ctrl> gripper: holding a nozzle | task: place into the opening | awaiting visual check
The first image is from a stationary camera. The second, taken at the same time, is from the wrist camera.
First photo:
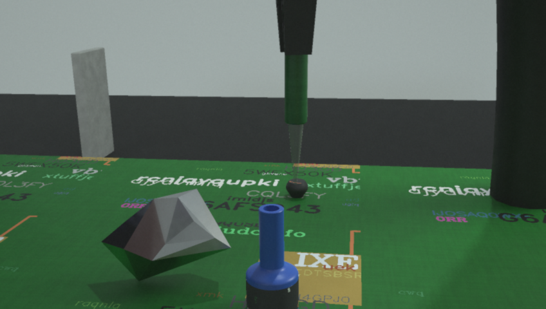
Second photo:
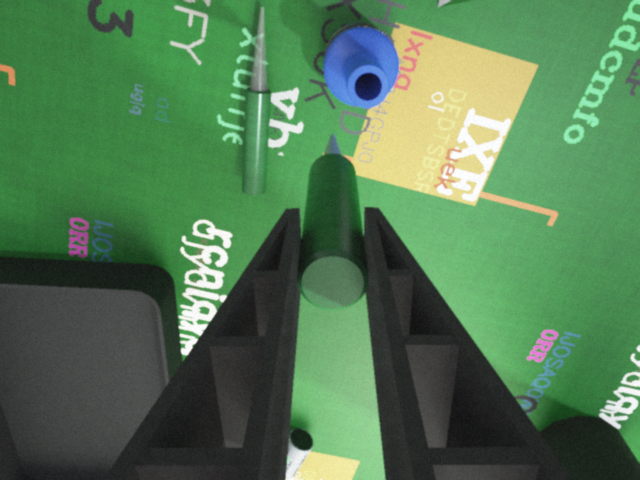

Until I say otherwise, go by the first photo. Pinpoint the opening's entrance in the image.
[271, 208]
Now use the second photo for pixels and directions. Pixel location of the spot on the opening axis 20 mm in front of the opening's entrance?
[371, 97]
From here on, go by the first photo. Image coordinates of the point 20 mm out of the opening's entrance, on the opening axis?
[270, 180]
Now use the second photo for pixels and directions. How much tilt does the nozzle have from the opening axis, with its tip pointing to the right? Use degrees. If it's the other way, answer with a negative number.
0.3
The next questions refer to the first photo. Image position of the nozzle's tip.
[295, 184]
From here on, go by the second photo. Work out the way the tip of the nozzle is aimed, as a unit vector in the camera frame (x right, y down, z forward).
[0.02, -0.47, 0.88]
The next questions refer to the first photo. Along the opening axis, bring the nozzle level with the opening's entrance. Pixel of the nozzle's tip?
[295, 215]
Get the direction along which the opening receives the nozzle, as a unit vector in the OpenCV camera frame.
[0.01, 0.96, 0.28]
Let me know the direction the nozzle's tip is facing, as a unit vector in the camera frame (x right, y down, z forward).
[0.01, 0.96, 0.28]
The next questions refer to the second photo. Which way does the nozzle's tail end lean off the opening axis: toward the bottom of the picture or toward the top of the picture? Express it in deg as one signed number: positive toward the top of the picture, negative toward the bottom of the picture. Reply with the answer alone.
-0.4
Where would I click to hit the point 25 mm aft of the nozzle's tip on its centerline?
[332, 158]
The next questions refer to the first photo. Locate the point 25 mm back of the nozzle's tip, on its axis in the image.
[295, 146]
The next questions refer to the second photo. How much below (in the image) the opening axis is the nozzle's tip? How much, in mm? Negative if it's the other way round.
14.4
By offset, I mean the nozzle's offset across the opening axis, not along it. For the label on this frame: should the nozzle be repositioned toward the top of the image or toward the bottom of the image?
Top
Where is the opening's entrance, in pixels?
[368, 86]
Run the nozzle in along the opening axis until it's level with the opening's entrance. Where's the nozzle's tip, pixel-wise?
[332, 122]
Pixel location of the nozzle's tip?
[332, 136]
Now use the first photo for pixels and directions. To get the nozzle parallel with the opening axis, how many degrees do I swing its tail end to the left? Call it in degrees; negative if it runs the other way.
0.4
